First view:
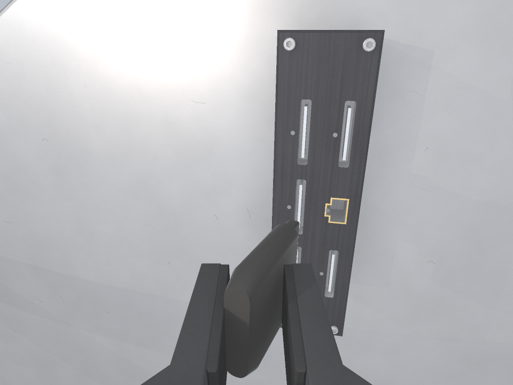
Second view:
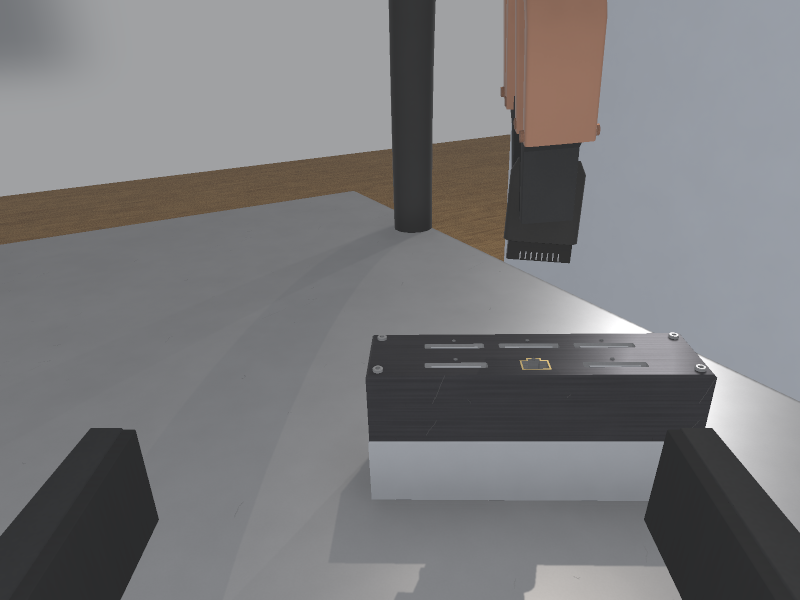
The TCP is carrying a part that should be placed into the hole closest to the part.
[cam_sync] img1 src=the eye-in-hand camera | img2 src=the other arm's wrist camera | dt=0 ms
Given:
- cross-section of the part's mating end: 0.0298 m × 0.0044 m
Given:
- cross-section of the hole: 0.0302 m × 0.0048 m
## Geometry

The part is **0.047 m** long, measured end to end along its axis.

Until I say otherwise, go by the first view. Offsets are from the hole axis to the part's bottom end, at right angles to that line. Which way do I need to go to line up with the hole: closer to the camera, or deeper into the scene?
Deeper into the scene.

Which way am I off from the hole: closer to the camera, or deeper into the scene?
Closer to the camera.

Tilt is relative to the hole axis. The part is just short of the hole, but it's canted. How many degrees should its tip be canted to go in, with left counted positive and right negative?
+14°

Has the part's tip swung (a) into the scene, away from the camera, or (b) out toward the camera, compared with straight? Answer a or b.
a
